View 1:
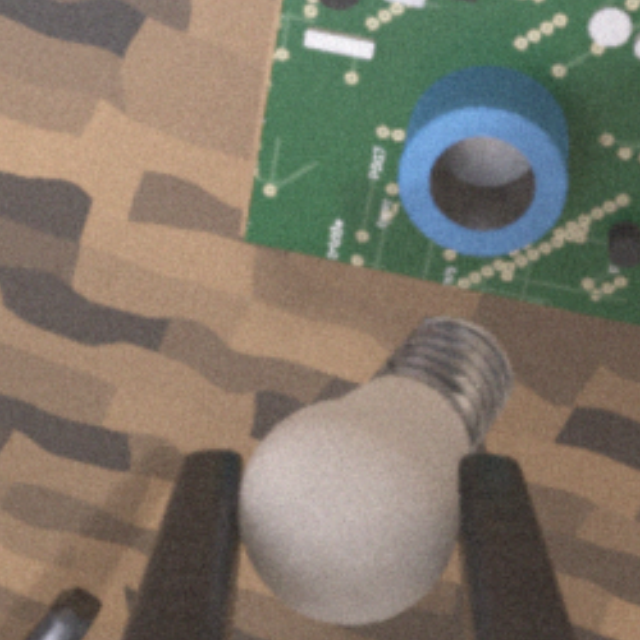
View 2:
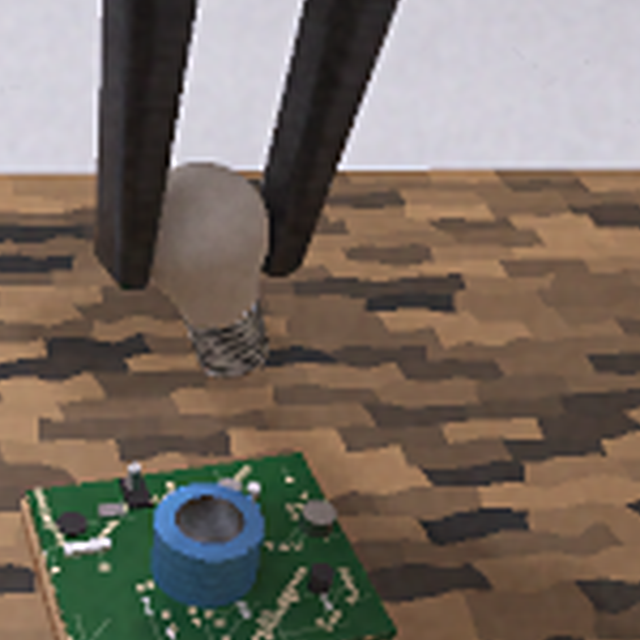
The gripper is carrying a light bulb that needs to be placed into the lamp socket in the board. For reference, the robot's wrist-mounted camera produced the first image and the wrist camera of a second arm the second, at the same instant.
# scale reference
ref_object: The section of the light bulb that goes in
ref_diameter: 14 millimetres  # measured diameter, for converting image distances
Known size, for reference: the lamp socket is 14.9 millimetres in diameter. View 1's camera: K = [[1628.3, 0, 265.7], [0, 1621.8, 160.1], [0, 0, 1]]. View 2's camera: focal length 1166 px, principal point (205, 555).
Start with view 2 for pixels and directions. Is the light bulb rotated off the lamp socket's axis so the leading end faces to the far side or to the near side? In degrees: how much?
far side, 12°
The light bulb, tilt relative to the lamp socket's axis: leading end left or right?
right
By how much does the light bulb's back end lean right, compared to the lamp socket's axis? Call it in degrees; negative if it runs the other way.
-16
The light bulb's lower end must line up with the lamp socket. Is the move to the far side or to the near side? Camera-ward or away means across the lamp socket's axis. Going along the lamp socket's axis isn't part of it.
far side
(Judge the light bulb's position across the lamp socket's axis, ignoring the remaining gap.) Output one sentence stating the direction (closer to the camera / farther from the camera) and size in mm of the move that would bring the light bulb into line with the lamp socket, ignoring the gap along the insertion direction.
Move it 0.7 mm farther from the camera.
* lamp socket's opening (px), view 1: (481, 184)
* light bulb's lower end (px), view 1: (461, 364)
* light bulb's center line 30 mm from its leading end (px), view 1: (342, 518)
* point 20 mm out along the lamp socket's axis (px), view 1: (473, 255)
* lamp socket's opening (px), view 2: (209, 519)
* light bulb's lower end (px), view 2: (233, 352)
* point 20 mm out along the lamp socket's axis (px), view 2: (218, 447)
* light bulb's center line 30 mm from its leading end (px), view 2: (199, 227)
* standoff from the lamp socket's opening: 43.9 mm
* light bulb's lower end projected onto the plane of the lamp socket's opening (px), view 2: (211, 522)
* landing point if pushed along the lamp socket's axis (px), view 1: (481, 190)
